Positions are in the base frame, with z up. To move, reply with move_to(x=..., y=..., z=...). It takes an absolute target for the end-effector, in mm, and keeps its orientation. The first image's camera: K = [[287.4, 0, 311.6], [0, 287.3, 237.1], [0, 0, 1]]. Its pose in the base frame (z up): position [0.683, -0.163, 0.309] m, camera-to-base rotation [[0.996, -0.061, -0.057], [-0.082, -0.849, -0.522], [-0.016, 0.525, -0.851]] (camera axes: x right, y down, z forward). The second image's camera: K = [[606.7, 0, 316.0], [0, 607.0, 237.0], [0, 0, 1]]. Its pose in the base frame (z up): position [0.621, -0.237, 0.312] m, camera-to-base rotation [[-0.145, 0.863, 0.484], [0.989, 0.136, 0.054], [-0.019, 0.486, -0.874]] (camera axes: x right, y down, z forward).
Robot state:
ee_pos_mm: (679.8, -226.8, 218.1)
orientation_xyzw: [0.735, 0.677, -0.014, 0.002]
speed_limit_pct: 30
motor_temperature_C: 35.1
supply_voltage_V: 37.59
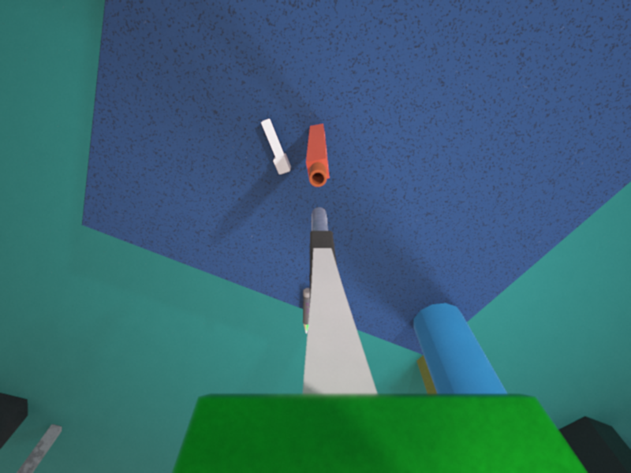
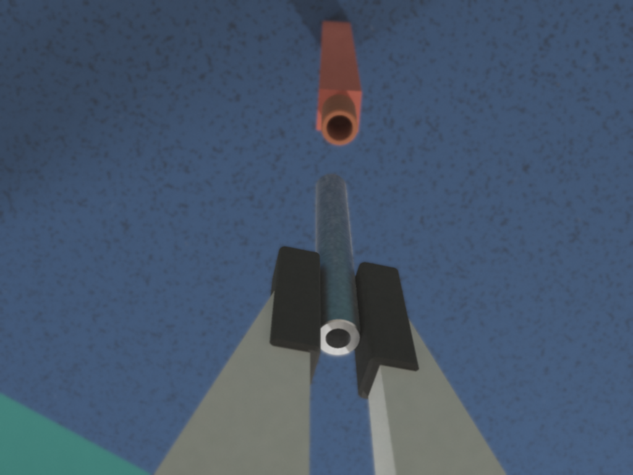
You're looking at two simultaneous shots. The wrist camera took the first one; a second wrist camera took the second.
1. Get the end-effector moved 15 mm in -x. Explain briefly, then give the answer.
Now at (679.8, -226.8, 218.1)
Move by (-15.0, 0.0, 0.0)
x: 679.8 - 15.0 = 664.8
y: -226.8 + 0.0 = -226.8
z: 218.1 + 0.0 = 218.1
Answer: move_to(x=664.8, y=-226.8, z=218.1)
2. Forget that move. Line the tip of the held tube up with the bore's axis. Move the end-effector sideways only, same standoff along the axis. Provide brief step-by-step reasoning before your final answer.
Now at (679.8, -226.8, 218.1)
Move by (-0.4, 2.6, 0.0)
x: 679.8 - 0.4 = 679.4
y: -226.8 + 2.6 = -224.2
z: 218.1 + 0.0 = 218.1
Answer: move_to(x=679.4, y=-224.2, z=218.1)
